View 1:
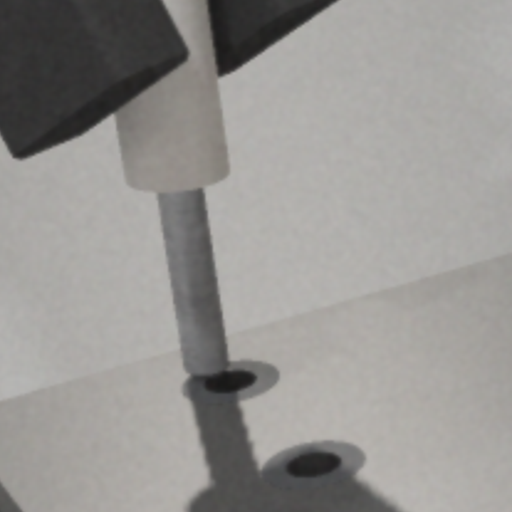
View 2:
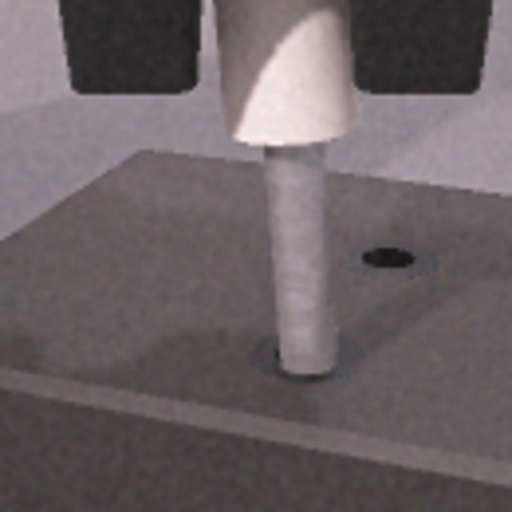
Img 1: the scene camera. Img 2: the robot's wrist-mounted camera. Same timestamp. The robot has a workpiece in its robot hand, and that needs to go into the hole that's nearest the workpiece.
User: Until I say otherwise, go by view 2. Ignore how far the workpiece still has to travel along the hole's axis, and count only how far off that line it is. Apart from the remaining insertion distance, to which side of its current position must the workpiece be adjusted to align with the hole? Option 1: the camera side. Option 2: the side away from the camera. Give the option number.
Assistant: 2
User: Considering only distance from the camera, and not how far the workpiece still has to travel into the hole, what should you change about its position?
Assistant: Move it farther from the camera
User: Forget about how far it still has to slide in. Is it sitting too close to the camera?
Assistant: Yes
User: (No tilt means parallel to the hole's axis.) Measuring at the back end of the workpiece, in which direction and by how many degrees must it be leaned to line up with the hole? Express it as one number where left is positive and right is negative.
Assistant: -4.2°
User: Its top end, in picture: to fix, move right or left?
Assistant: right
